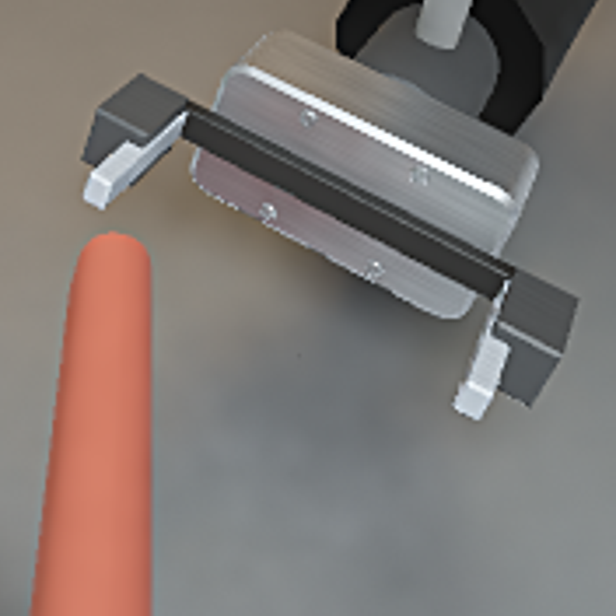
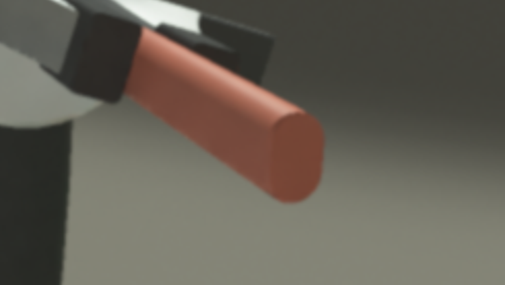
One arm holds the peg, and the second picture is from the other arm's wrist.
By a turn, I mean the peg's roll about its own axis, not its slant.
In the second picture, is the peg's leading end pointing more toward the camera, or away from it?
toward
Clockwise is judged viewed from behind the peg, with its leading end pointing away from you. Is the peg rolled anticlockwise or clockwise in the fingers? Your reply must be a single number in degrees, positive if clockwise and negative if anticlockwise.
15
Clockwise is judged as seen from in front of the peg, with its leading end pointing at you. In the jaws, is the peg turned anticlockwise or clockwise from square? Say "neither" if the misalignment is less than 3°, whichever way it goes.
anticlockwise
